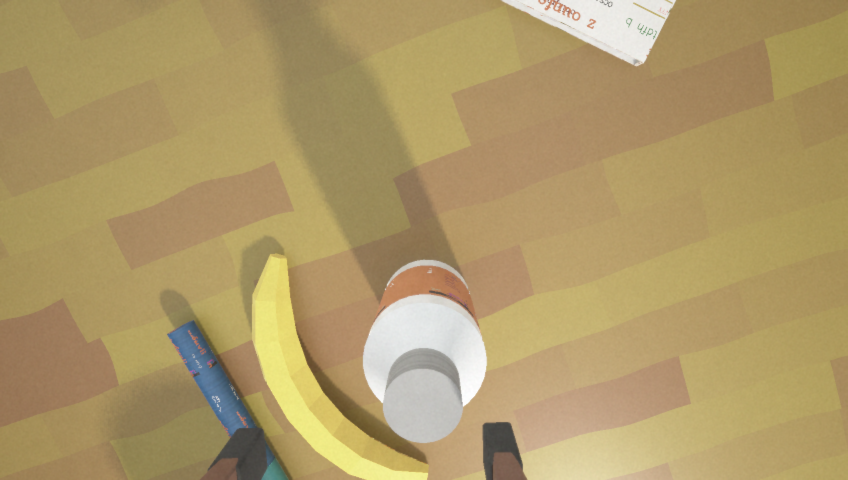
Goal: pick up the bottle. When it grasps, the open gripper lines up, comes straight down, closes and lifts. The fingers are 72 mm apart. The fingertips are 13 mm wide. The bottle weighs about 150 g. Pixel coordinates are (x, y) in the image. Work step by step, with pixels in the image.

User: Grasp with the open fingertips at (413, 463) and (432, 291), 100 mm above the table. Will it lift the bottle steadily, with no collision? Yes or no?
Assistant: Way in: clear.
The fingers overlap it by 19 mm from their tips.
Width at the pads: 27 mm
Once gripped, the pads press on it head-on.
Weight: about 150 g
Center of mass: (425, 333), 1 mm horizontally from the middle of where it's gripped
The pads can hold that.
Answer: Yes
